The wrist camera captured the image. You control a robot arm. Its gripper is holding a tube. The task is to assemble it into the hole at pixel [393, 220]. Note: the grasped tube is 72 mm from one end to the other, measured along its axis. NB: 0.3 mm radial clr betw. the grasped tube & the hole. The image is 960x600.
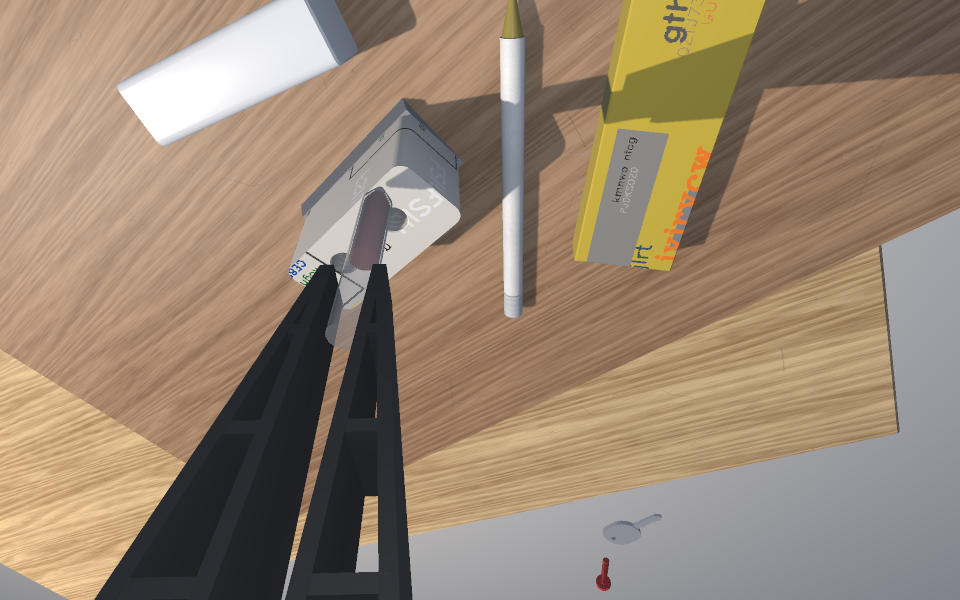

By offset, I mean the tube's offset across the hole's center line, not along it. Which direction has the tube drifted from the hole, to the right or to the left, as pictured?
It has drifted to the left.

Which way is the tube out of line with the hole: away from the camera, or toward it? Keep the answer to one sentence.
It is out of line toward the camera.

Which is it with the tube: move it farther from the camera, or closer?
Move it farther from the camera, 14 mm.

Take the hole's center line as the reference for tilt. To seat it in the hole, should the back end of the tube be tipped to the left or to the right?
right

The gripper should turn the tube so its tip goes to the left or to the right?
So the tip goes to the left.

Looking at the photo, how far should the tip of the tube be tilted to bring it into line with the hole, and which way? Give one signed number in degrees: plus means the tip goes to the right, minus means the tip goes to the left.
-2°
